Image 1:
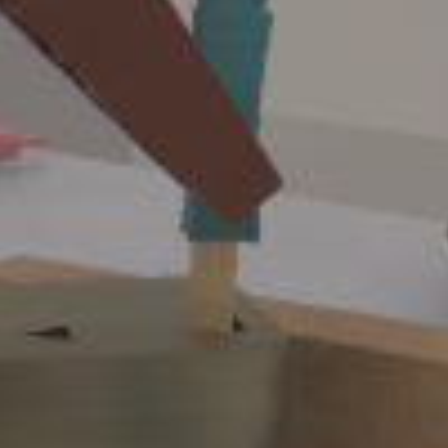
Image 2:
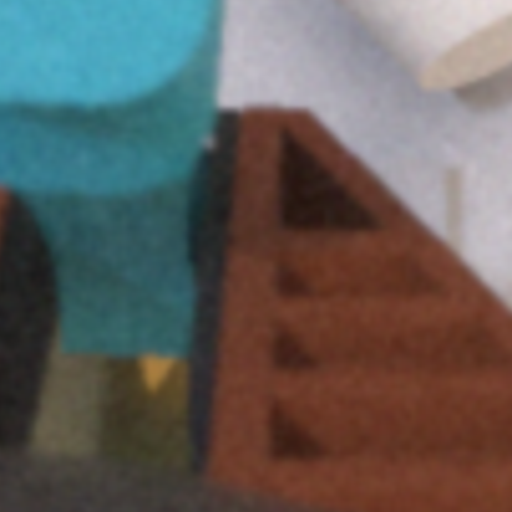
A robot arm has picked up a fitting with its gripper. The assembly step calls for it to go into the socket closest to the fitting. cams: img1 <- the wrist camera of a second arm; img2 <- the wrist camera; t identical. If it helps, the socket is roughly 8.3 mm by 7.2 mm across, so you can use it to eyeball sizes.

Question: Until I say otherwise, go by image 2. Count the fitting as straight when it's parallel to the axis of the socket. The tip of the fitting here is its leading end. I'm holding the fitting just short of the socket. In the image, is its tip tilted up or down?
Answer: Down
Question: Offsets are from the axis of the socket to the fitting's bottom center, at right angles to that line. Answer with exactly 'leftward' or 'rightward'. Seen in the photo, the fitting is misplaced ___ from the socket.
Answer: rightward
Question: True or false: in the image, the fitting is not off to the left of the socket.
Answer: True
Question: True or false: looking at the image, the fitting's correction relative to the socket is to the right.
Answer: False
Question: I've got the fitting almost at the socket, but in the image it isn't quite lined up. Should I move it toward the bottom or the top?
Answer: top
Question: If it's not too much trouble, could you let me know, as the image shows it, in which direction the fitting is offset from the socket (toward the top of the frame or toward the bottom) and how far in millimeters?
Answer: Toward the bottom of the frame, 2 mm
